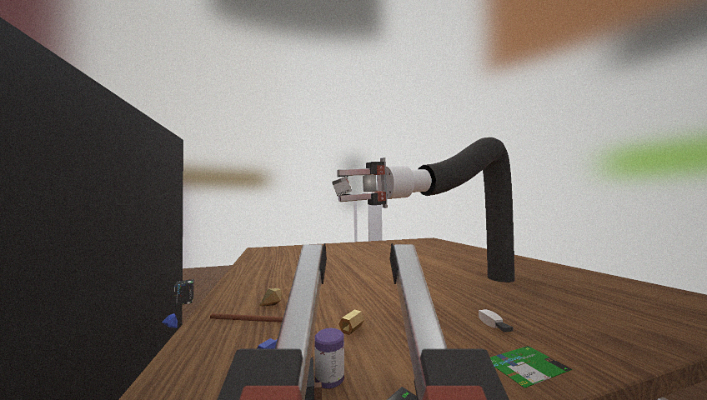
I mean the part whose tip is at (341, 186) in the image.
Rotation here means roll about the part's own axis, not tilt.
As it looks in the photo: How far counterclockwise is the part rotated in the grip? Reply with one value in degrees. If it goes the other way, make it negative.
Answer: 18

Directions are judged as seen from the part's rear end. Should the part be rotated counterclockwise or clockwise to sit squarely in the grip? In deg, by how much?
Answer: Counterclockwise, 18°
